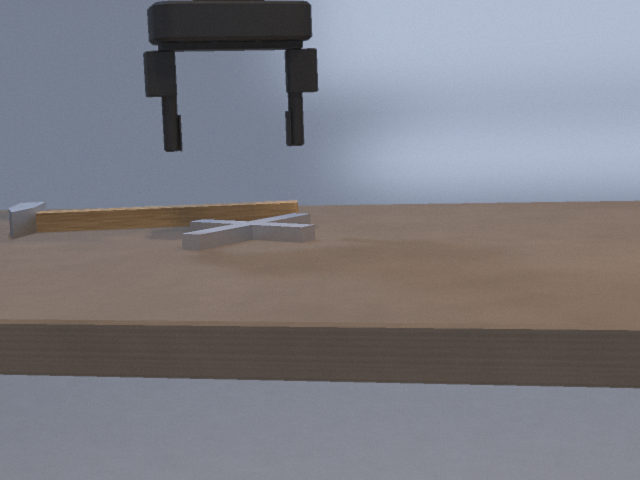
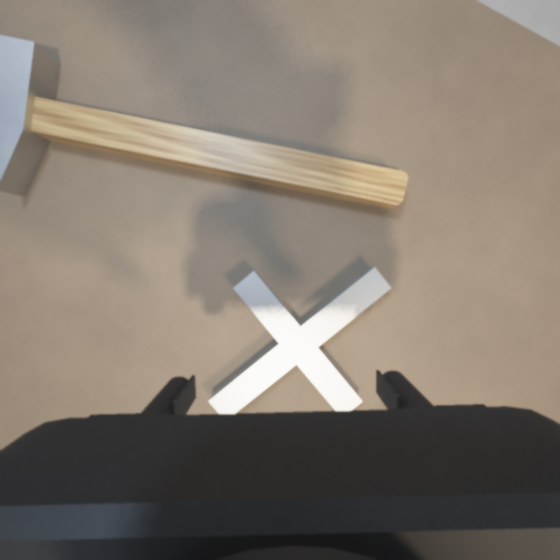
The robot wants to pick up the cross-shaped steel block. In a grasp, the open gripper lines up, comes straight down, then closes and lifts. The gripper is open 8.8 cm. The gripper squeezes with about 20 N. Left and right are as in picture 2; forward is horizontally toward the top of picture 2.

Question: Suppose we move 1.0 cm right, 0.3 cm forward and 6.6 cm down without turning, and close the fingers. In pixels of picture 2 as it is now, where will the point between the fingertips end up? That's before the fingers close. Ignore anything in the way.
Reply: (298, 341)

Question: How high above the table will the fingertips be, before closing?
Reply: 0.7 cm

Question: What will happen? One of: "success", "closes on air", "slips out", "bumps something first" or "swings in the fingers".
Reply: success
